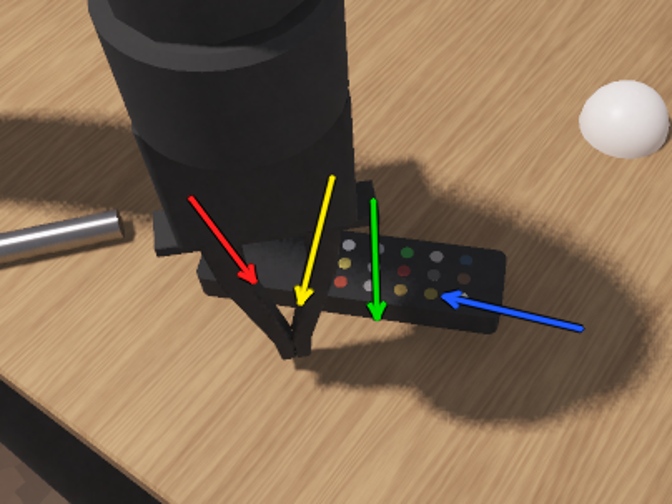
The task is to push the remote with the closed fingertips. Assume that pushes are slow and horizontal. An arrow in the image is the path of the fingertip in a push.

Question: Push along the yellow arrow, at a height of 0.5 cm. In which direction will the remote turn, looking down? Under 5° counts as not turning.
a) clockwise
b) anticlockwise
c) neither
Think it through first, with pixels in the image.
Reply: The push goes from [332, 177] to [300, 302].
In the image, it goes mostly down.
The center of mass is at [352, 273].
The push's line passes left of the center of mass.
Pushing down, left of the center of mass, turns it counterclockwise.
Answer: b
